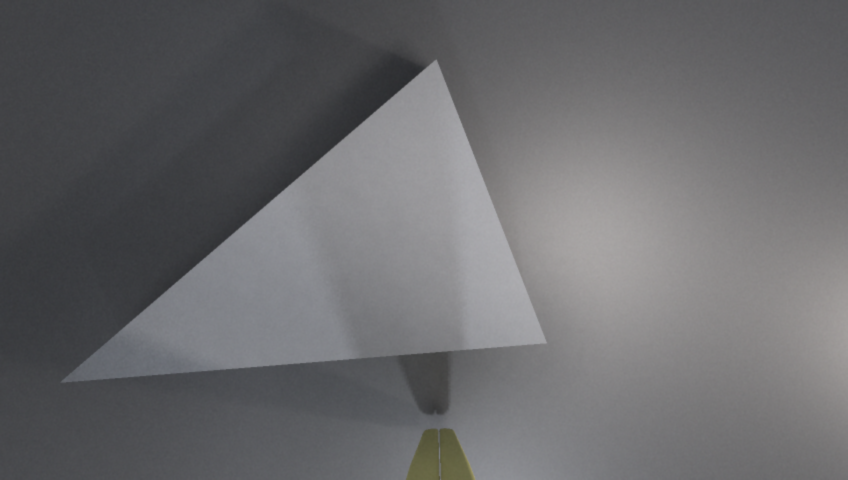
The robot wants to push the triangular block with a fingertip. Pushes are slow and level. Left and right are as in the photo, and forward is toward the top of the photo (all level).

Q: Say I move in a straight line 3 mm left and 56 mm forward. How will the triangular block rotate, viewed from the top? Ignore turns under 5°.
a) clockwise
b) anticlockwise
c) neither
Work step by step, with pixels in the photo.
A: The push goes from (439, 437) to (426, 206).
In the photo, it goes mostly up.
The center of mass is at (351, 255). Projected to the push's height, it's at (355, 248).
The push's line passes right of the center of mass.
Pushing up, right of the center of mass, turns it counterclockwise.
Answer: b
